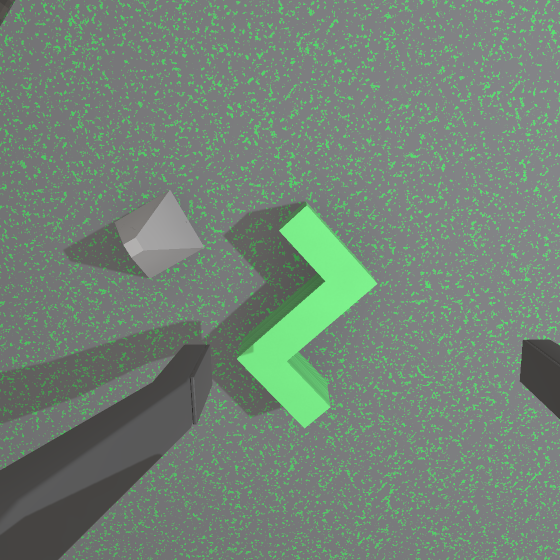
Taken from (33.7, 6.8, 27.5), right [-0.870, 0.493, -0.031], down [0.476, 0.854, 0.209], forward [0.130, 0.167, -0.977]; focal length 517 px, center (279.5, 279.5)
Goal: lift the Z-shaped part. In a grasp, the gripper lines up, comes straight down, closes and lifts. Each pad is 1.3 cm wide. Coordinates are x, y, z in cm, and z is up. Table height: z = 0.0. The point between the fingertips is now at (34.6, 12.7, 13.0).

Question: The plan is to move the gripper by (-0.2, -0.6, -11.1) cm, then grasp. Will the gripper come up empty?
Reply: No.

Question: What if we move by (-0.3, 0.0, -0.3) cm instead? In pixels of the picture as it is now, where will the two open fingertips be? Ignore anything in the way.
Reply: (221, 356) and (526, 351)

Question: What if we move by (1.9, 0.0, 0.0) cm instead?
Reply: (157, 393) and (460, 390)

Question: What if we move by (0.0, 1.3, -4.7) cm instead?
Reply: (249, 348) and (484, 344)

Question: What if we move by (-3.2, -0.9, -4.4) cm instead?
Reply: (291, 260) and (541, 255)
